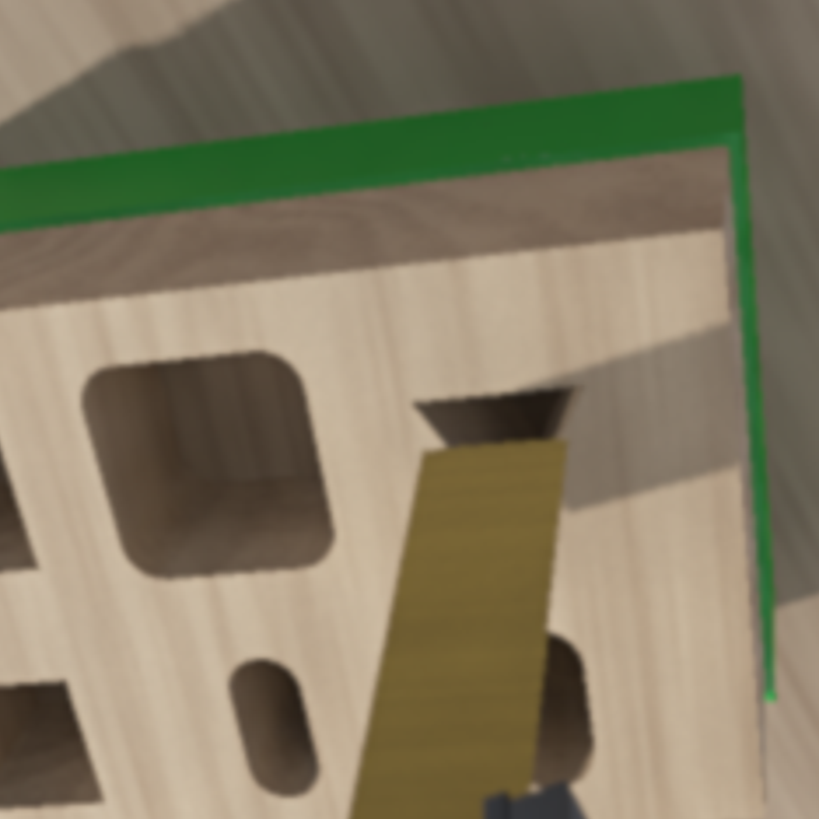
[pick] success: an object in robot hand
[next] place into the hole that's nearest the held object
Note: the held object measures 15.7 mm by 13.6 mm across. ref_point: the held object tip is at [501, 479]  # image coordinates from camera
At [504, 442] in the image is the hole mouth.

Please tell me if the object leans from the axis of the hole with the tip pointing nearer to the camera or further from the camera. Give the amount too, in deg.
Nearer, 8°

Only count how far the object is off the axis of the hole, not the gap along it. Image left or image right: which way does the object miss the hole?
Image right

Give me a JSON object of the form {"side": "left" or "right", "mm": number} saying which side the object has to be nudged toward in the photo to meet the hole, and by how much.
{"side": "left", "mm": 0.8}

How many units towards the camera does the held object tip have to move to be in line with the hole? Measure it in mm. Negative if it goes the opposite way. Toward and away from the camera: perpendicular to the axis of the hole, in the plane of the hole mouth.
1.8

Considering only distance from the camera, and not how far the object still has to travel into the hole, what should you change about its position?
Move it closer to the camera

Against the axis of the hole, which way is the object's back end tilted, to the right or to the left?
Right

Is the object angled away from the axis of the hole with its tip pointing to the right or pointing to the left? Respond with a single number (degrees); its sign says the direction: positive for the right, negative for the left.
-4

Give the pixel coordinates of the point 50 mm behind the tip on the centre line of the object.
[455, 789]

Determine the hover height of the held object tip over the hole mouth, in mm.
5.6 mm

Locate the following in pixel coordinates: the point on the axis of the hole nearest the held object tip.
[498, 462]

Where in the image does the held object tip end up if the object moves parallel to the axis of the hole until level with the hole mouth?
[506, 458]

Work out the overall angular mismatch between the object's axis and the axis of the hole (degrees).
9°
